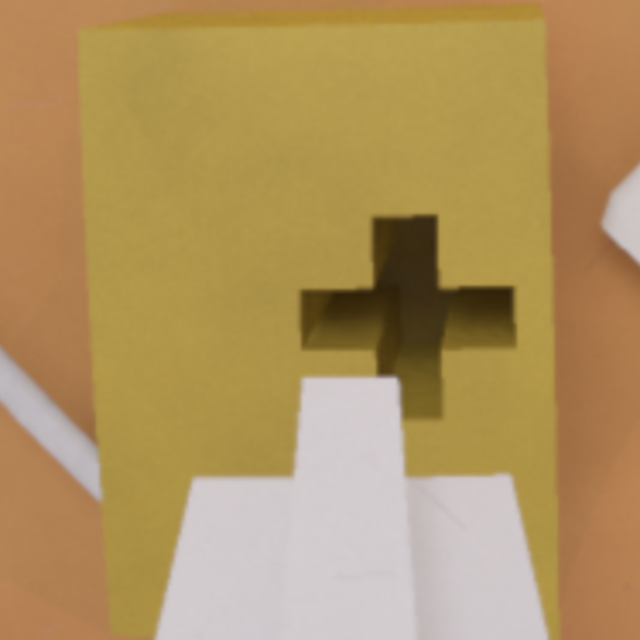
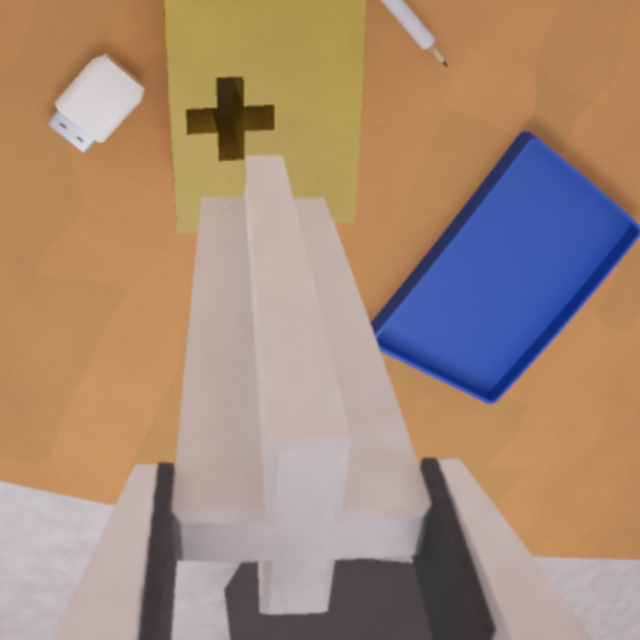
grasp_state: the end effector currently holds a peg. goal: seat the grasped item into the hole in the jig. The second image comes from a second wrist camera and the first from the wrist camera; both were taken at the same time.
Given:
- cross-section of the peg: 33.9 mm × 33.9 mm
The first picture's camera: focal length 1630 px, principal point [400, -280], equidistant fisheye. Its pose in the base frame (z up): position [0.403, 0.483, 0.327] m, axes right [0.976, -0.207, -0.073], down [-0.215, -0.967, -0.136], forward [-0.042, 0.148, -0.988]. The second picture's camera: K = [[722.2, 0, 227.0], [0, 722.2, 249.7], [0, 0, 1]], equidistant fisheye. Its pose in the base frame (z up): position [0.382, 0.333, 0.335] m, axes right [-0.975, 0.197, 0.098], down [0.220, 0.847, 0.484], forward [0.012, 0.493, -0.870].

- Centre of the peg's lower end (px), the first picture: [352, 514]
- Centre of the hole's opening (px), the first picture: [407, 319]
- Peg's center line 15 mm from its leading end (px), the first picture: [352, 575]
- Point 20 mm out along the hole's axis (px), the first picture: [398, 349]
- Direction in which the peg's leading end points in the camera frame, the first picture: [-0.03, 0.04, 1.00]
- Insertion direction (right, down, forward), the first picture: [0.07, 0.14, 0.99]
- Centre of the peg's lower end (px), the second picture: [262, 212]
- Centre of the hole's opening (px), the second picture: [230, 119]
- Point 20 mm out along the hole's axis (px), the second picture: [236, 137]
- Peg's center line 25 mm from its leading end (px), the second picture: [267, 248]
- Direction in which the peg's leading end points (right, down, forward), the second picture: [0.00, -0.40, 0.92]
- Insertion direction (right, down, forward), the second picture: [-0.10, -0.48, 0.87]
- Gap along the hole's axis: 87.1 mm
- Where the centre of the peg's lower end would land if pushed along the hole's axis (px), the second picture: [230, 114]
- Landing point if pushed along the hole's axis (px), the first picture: [407, 331]
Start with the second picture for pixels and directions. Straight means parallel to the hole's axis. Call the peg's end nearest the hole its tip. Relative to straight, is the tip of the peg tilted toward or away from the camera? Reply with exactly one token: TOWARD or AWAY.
AWAY
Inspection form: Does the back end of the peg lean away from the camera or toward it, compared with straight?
The back end leans 7° toward the camera.
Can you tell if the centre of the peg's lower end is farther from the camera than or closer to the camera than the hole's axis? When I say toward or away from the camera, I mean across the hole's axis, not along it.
Closer
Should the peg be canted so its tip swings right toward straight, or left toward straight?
Left
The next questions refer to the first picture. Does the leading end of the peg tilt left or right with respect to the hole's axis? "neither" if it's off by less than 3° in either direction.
Left
